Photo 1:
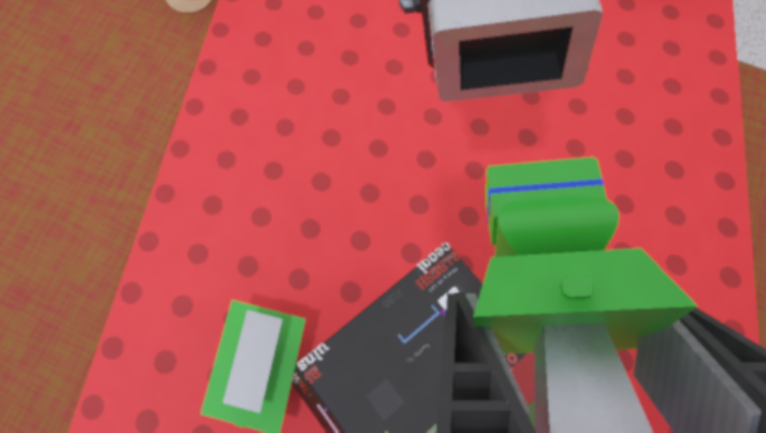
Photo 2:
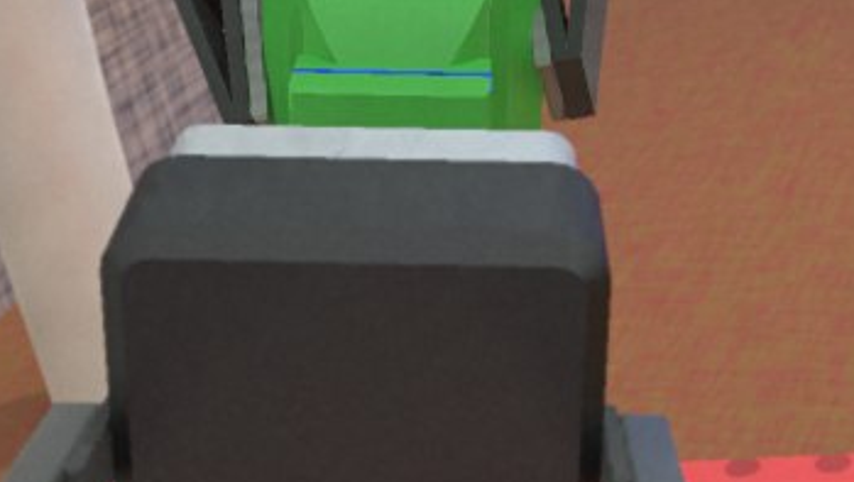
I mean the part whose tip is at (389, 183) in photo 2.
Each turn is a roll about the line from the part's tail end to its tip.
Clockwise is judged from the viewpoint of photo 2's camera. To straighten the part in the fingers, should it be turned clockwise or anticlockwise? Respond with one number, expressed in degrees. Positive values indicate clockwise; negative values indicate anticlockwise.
-13

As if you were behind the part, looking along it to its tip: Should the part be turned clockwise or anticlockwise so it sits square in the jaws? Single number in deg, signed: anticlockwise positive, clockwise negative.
-13
